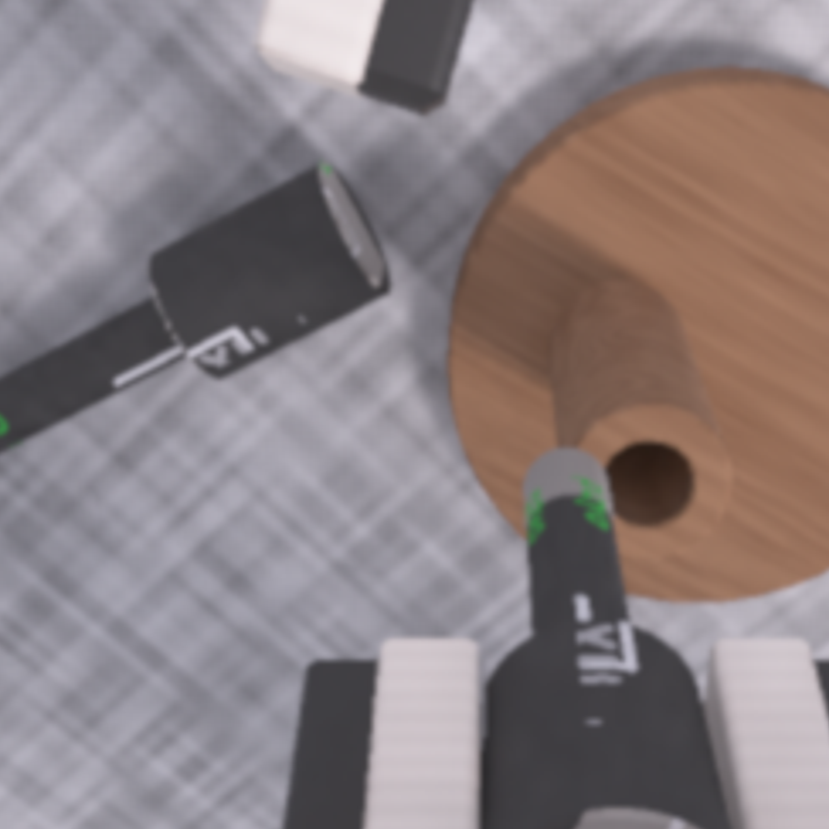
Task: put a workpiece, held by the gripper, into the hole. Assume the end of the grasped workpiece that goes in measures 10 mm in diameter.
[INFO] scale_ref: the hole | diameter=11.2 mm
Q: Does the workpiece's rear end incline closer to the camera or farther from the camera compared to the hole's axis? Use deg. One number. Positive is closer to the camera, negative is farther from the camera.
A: 1
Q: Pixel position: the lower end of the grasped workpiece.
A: (565, 486)
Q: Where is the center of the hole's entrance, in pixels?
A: (646, 485)
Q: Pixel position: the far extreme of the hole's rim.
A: (652, 527)
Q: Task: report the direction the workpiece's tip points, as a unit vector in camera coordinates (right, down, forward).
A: [0.00, -0.52, 0.85]
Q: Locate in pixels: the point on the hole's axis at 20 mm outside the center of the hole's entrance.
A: (663, 562)
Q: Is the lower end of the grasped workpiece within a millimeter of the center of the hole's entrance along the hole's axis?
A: Yes
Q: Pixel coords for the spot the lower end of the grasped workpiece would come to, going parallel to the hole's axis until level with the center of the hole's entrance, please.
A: (565, 486)
